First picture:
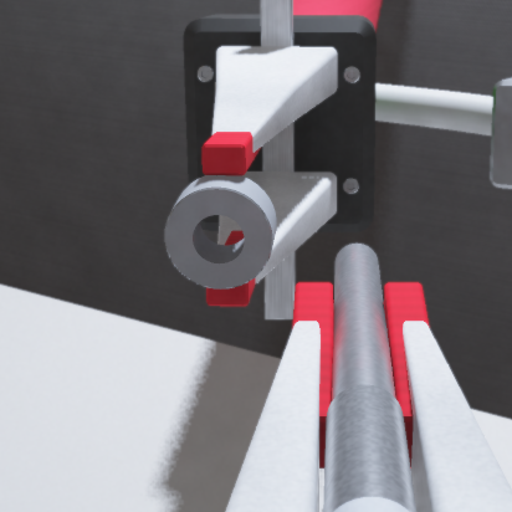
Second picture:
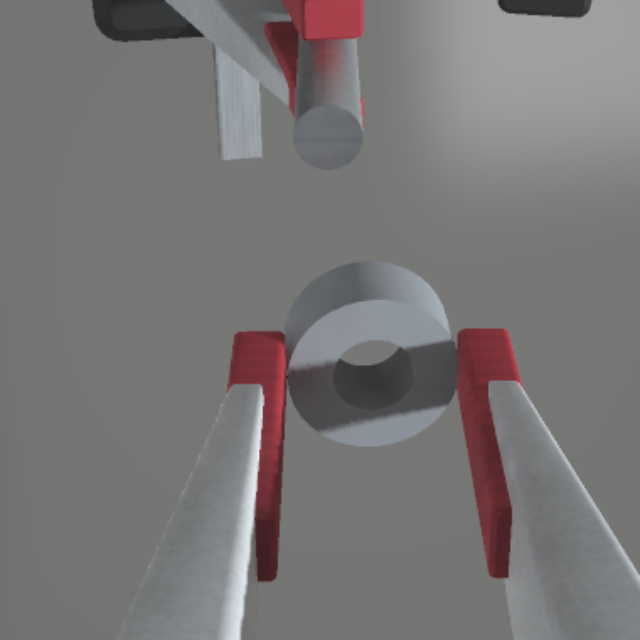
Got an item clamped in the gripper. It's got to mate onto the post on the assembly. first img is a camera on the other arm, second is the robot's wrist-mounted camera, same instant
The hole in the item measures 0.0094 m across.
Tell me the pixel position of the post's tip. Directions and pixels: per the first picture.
(356, 264)

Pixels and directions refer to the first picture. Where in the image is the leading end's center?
(218, 239)

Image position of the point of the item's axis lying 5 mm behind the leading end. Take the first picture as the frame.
(222, 230)

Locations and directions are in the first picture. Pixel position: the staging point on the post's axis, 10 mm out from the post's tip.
(355, 248)

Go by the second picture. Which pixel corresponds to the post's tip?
(328, 137)

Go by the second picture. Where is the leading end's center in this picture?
(365, 332)

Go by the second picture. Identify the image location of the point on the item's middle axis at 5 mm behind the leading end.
(369, 354)

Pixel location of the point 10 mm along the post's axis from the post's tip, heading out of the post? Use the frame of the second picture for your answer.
(328, 174)

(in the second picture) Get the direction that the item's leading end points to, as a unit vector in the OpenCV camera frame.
[-0.09, -0.45, 0.89]

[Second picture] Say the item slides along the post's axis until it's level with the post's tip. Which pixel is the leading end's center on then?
(365, 329)

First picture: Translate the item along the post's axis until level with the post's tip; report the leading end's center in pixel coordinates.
(217, 240)

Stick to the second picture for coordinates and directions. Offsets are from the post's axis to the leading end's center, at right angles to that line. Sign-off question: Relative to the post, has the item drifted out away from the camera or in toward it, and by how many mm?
Out away from the camera, 25.1 mm

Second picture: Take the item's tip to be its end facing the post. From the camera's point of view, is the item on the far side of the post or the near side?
The far side

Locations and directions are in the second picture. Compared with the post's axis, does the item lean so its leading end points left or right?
left

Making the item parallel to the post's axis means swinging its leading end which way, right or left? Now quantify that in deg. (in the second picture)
4° right
